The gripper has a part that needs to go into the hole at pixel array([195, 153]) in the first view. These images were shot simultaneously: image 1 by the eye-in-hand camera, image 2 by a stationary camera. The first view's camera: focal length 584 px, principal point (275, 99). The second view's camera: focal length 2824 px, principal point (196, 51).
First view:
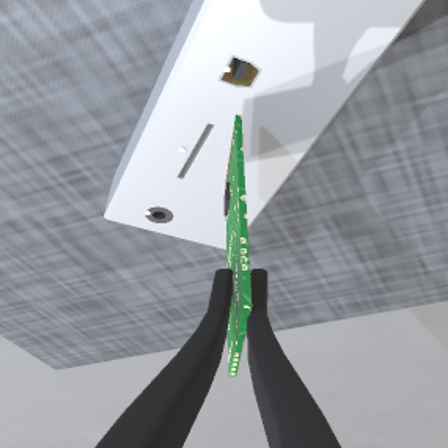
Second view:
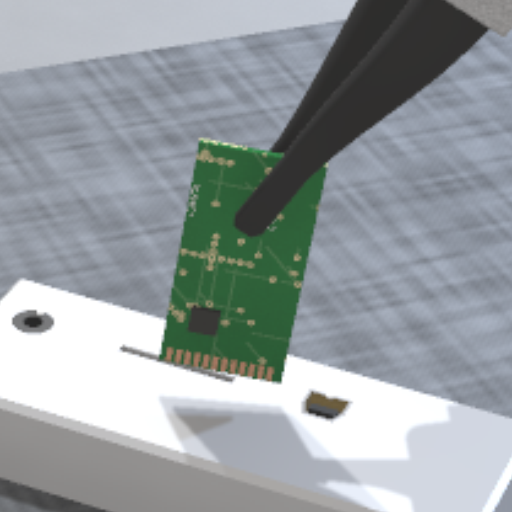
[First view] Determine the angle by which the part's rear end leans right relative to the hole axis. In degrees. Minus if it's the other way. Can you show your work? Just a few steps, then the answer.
Tip at (232, 151)
50 mm back along its center line: (238, 312)
If it were straight, that would be at (220, 322)
The difference has a component of 15.8 px right
At about 4.61 px/mm, that's 15.8 / 4.61 = 3.4 mm
Its rear end leans asin(3.4 / 50) = 4° that way, so its tip points left
=> 4
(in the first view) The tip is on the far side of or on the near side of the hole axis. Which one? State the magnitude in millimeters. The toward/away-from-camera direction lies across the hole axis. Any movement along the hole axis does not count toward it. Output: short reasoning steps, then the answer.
The first view: tip at (232, 151), hole at (195, 153)
The second view: tip at (220, 370), hole at (176, 363)
Let g be the gap along the axis, d the offset away from the first view's camera, and s the offset to the right in the first view
s ≈ 10.8 mm
In the first view it looks -1.8 mm out along the axis: 0.76 g + 0.65 d - 0.03 s = -1.8
In the second view it looks 9.6 mm across the axis (right is positive): -1.0 d - 0.06 s = 9.6
Solving: g = 6.8 mm, d = -10.2 mm
=> 10.2 mm to the near side
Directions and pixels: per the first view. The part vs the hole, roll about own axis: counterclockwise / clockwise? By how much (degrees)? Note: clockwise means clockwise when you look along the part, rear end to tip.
16 degrees counterclockwise
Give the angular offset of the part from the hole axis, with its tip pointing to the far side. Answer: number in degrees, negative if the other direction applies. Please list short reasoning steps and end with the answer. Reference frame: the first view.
If it were straight, the part would be seen about 49° from end-on
It's seen about 43° from end-on
Its rear end leans 49 - 43 = 6° to the near side, so its tip points to the far side
=> 6
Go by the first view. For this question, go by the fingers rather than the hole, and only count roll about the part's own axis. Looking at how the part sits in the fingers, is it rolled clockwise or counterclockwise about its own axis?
clockwise
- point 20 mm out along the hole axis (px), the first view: (187, 208)
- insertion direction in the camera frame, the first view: [0.00, -0.69, 0.73]
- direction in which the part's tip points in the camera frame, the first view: [-0.08, -0.62, 0.78]
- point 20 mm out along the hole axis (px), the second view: (181, 286)
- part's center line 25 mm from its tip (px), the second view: (238, 277)
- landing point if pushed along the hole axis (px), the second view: (218, 396)
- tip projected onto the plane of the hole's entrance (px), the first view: (234, 133)
